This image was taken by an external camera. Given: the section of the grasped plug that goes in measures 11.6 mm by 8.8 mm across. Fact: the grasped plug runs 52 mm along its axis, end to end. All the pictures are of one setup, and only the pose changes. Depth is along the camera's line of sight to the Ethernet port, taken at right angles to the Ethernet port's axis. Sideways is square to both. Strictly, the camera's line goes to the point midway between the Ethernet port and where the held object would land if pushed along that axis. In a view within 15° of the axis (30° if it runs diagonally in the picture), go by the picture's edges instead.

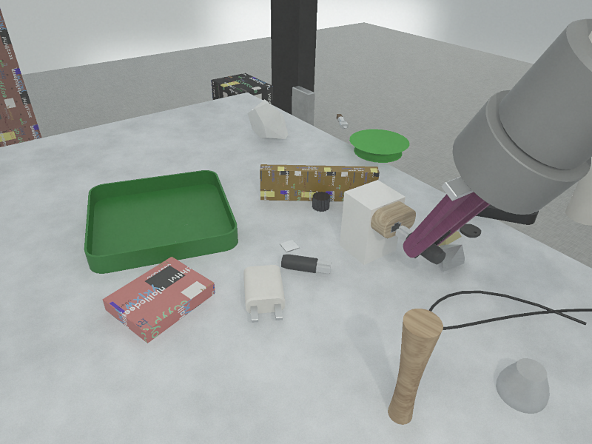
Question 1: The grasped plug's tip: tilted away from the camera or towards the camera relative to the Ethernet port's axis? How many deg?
0°
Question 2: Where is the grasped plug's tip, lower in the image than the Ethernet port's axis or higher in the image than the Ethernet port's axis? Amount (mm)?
0.0 mm
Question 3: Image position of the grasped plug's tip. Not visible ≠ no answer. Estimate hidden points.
[399, 230]
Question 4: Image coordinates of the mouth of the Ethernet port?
[395, 227]
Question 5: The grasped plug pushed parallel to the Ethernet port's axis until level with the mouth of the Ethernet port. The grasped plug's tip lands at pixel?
[395, 227]
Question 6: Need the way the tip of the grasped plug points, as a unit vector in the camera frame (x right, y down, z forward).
[-0.55, -0.48, 0.68]
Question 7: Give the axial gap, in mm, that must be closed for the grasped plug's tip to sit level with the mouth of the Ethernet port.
5.6 mm

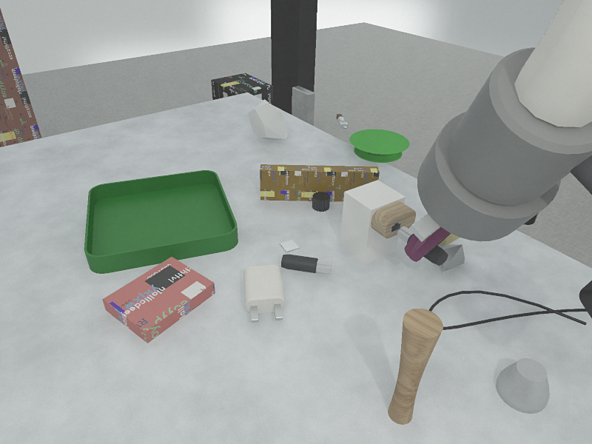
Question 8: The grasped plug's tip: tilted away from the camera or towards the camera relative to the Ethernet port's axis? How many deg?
0°
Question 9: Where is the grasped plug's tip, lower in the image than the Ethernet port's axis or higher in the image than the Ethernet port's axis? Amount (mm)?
0.1 mm higher
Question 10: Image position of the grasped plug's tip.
[401, 231]
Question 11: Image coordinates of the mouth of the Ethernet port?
[395, 227]
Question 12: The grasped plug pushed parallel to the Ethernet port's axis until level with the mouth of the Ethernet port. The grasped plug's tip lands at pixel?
[395, 227]
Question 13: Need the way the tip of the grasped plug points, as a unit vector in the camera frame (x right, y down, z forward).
[-0.56, -0.47, 0.68]
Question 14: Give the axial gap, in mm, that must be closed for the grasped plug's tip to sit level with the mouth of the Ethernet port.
7.7 mm

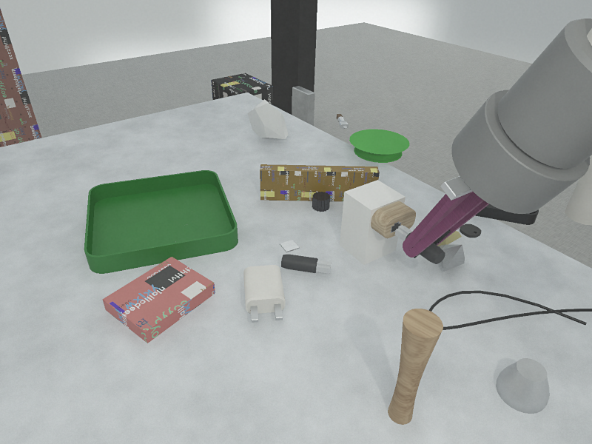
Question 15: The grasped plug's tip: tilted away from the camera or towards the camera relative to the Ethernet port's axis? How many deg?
0°
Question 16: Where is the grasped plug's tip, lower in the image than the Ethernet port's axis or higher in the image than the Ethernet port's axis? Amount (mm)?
0.0 mm
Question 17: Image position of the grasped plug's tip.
[399, 230]
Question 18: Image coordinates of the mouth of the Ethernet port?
[395, 227]
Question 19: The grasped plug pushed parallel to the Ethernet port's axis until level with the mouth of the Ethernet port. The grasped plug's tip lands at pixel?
[395, 227]
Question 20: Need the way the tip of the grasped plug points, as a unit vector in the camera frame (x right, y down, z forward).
[-0.55, -0.48, 0.68]
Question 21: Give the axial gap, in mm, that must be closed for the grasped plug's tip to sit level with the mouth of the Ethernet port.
4.9 mm

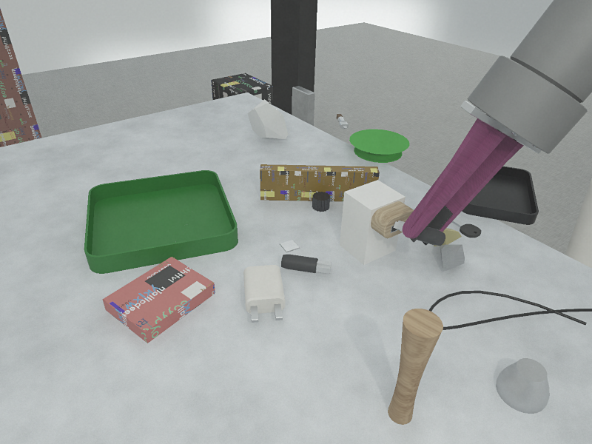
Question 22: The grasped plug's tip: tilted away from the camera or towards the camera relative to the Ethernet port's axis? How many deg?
11° away
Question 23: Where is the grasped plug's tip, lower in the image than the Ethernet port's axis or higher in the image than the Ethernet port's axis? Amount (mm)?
2.3 mm higher
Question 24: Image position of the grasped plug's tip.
[397, 226]
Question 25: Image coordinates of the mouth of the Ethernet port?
[395, 227]
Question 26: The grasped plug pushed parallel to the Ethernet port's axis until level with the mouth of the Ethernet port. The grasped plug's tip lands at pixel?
[395, 224]
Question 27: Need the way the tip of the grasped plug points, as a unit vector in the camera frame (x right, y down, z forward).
[-0.55, -0.21, 0.81]
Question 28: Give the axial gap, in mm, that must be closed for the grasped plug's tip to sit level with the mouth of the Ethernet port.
3.1 mm

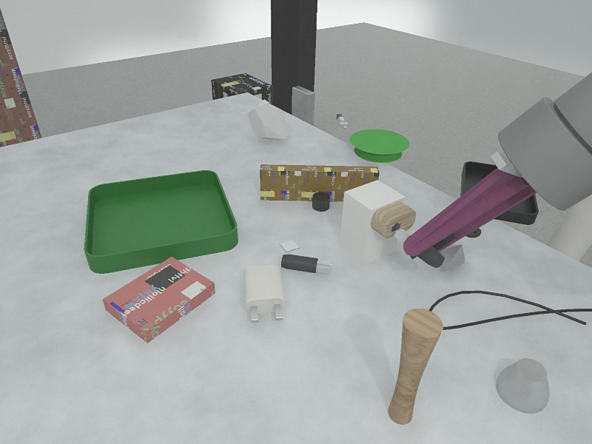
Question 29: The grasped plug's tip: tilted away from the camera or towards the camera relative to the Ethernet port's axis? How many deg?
0°
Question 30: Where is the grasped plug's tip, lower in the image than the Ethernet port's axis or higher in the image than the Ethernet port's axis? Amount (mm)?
3.4 mm lower
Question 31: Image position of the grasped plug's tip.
[398, 233]
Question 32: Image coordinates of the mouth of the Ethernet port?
[395, 227]
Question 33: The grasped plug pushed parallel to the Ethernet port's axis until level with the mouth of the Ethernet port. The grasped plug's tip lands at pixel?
[393, 229]
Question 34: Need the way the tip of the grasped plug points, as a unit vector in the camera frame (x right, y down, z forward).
[-0.55, -0.48, 0.68]
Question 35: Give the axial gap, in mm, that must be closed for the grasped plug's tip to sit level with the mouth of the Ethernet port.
7.6 mm

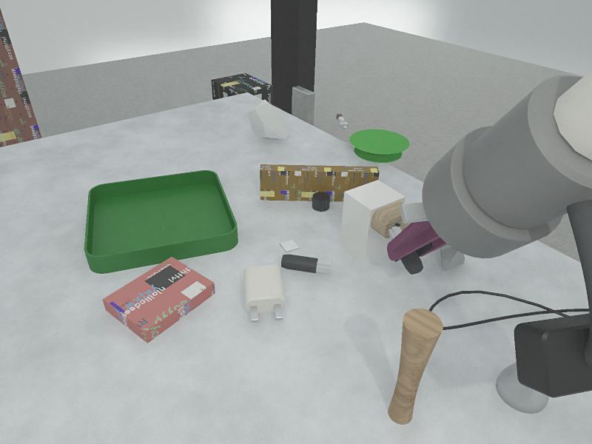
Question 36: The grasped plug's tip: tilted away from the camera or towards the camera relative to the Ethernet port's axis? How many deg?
8° away
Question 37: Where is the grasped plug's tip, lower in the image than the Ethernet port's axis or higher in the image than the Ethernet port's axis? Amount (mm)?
3.2 mm lower
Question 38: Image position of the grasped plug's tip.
[393, 230]
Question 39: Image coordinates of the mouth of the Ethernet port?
[395, 227]
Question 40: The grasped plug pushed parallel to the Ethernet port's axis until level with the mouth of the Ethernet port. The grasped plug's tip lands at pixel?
[392, 228]
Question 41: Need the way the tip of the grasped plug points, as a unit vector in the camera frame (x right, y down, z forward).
[-0.24, -0.68, 0.69]
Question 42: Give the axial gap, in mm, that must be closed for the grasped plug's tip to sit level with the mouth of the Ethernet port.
2.4 mm

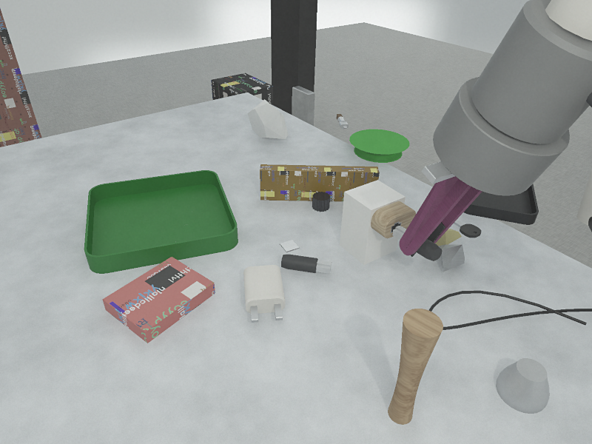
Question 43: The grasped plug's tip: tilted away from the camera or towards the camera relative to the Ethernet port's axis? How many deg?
6° away
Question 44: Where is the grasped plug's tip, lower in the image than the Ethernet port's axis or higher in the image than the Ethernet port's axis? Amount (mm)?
2.0 mm lower
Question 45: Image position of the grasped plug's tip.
[397, 230]
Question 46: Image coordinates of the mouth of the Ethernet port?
[395, 227]
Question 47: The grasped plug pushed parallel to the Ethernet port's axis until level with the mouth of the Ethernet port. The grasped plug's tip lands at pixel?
[394, 229]
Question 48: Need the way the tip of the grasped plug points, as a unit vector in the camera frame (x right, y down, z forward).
[-0.52, -0.40, 0.76]
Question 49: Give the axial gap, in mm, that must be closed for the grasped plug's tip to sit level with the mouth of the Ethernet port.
3.6 mm

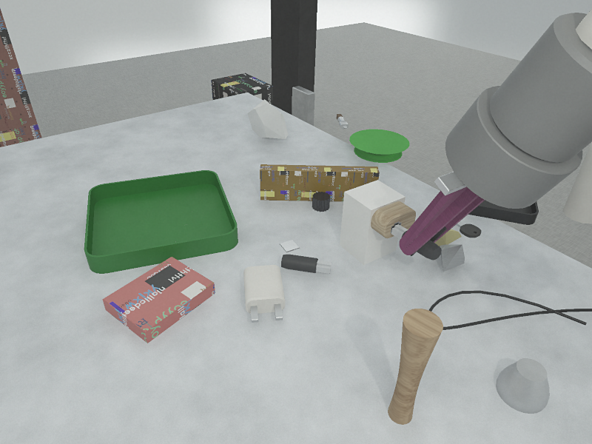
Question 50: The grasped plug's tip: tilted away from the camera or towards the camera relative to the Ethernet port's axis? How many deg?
3° away
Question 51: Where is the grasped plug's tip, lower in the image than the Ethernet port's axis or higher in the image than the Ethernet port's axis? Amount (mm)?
1.7 mm lower
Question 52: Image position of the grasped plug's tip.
[395, 229]
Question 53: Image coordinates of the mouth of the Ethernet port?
[395, 227]
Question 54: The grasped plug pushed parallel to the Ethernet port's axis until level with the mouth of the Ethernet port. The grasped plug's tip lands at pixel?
[394, 228]
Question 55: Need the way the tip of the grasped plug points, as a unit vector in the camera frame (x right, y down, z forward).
[-0.55, -0.41, 0.73]
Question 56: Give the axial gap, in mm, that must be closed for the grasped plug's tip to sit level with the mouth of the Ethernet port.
1.5 mm
